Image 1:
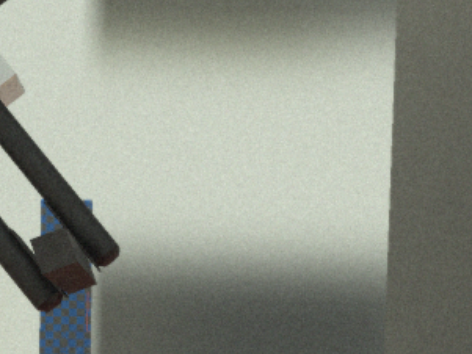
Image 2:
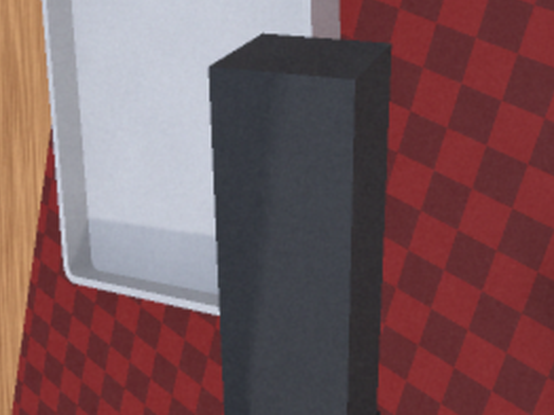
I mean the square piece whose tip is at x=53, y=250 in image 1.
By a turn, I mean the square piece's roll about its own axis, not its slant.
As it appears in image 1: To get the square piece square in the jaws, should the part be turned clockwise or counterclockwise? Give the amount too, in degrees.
Counterclockwise, 18 degrees
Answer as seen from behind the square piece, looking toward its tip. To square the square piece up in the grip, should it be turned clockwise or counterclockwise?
Clockwise
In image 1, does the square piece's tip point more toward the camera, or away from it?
Toward
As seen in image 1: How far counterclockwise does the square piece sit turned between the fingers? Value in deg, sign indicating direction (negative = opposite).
-18
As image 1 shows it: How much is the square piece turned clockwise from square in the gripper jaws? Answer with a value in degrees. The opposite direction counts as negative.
18
